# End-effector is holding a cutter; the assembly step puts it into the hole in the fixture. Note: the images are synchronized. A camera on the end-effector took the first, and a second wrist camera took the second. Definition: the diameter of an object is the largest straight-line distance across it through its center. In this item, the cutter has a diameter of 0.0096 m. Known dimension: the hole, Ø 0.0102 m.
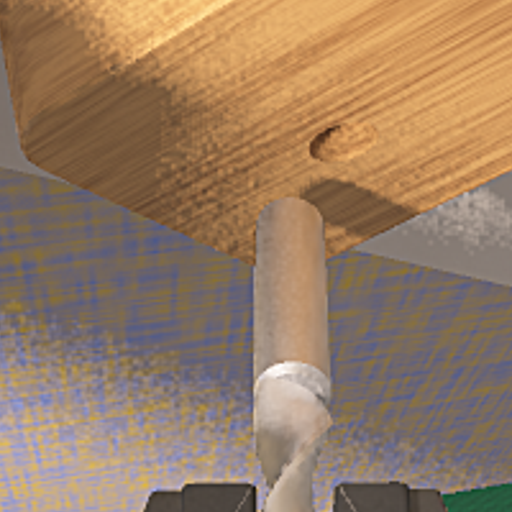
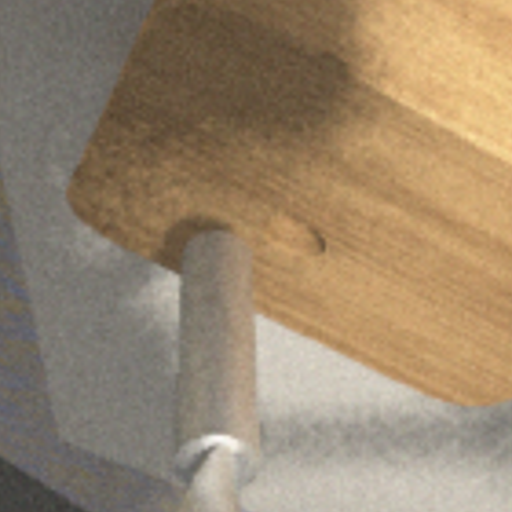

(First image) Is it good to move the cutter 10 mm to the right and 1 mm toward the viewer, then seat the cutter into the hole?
No. Tilt the cutter's tail end 5.8 degrees to the right and 31.8 degrees away from the viewer, pivoting on its leading end. Then make that move, and push it straight in.
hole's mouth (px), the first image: [343, 142]
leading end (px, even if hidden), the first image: [289, 223]
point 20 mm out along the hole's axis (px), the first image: [374, 270]
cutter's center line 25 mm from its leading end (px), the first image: [291, 331]
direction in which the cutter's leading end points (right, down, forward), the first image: [-0.03, -0.72, 0.69]
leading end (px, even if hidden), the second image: [217, 255]
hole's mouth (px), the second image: [292, 237]
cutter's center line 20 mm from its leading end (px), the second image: [216, 357]
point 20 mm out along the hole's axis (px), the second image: [245, 360]
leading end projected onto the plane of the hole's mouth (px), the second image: [240, 197]
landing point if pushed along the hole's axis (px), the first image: [276, 164]
